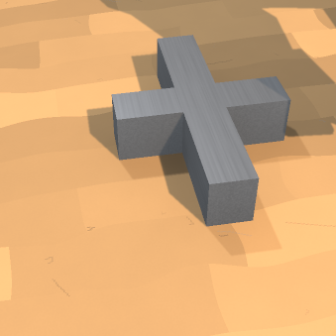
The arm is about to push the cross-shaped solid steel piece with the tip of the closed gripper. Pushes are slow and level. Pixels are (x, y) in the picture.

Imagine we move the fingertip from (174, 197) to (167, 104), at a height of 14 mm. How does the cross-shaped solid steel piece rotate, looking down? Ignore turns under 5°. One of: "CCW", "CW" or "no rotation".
CW
